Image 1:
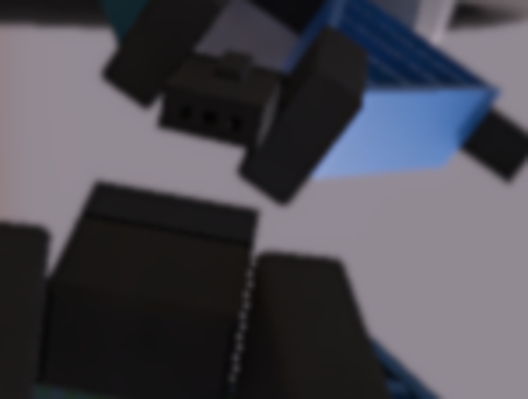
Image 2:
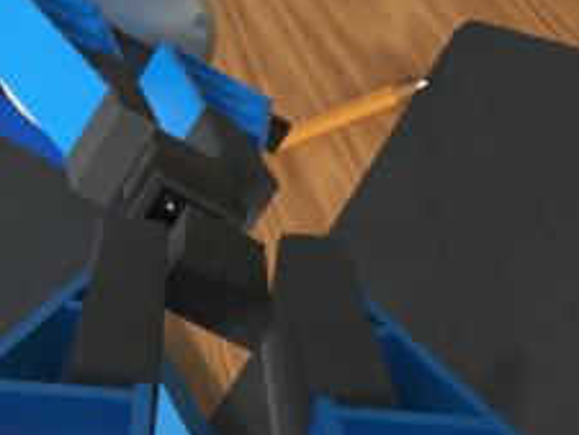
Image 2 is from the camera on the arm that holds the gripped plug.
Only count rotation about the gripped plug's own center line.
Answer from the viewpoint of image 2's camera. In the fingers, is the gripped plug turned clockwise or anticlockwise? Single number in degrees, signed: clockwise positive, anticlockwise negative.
24
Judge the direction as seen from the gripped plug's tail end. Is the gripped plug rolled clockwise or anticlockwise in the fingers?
Clockwise
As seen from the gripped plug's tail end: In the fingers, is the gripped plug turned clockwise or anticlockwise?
Clockwise
